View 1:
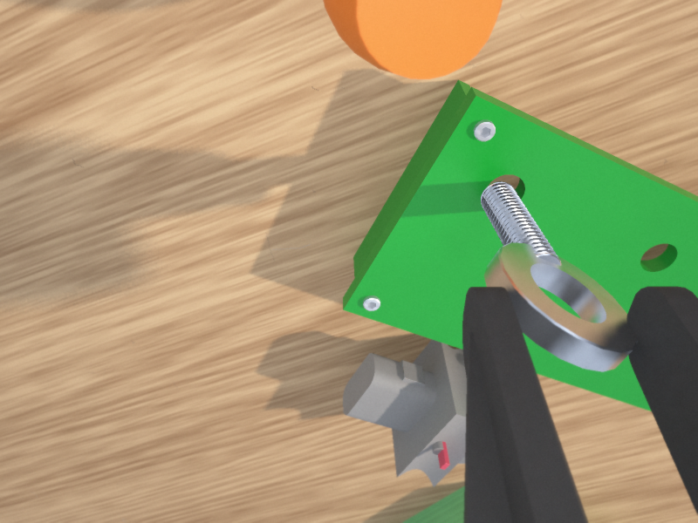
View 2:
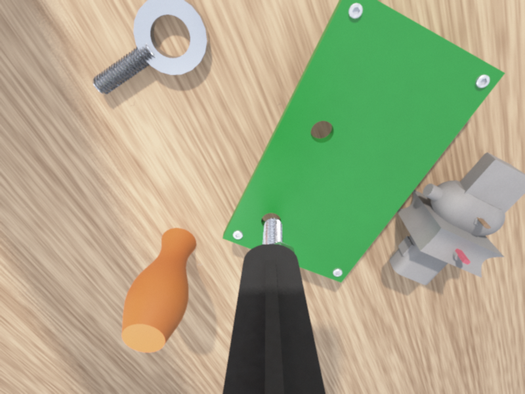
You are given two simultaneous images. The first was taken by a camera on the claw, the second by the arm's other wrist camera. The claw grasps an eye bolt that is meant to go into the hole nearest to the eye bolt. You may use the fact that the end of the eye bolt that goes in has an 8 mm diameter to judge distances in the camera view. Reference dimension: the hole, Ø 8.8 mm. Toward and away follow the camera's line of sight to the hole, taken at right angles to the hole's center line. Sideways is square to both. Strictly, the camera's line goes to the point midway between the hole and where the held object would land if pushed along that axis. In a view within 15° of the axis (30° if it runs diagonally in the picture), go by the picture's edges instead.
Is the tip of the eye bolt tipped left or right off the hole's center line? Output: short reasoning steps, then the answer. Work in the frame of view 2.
Tip at x=273, y=225
10 mm back along its center line: x=272, y=237
If it were straight, that would be at x=273, y=238
The difference has a component of 0.6 px left
At about 2.38 px/mm, that's 0.6 / 2.38 = 0.3 mm
Its rear end leans asin(0.3 / 10) = 2° that way, so its tip points right
=> right
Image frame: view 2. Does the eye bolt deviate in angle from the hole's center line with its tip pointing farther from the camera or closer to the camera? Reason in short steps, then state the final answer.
If it were straight, the eye bolt would be seen about 35° from end-on
It's seen about 31° from end-on
Its rear end leans 35 - 31 = 4° closer to the camera, so its tip points farther from the camera
=> farther
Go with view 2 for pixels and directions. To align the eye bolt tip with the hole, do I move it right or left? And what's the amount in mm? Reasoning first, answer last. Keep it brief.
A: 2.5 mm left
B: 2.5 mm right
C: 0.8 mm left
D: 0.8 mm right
Tip at x=273, y=225, hole at x=271, y=221
Gap along the axis ≈ 0.4 mm
Pushed straight in, it lands at x=273, y=224
Its miss has a component of 1.9 px right
Scale that way ≈ 2.25 px/mm
Offset = 1.9 / 2.25 = 0.8 mm
=> C
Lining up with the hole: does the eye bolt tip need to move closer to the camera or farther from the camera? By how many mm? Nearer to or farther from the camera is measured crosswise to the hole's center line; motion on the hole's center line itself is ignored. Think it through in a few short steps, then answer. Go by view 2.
View 2: tip at x=273, y=225, hole at x=271, y=221
View 1: tip at x=497, y=196, hole at x=505, y=191
Let g be the gap along the axis, d the offset away from view 2's camera, and s the offset to the right in view 2
s ≈ 0.9 mm
In view 2 it looks 1.7 mm out along the axis: 0.56 g + 0.83 d = 1.7
In view 1 it looks 0.1 mm out along the axis: 0.57 g - 0.39 d + 0.72 s = 0.1
Solving: g = 0.3 mm, d = 1.8 mm
=> closer, 1.8 mm
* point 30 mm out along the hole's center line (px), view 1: x=544, y=276
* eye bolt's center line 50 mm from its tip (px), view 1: x=591, y=356
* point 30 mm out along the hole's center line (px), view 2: x=271, y=267
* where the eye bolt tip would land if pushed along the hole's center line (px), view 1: x=496, y=195
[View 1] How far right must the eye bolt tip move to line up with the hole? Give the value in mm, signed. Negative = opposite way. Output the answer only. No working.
+2.0
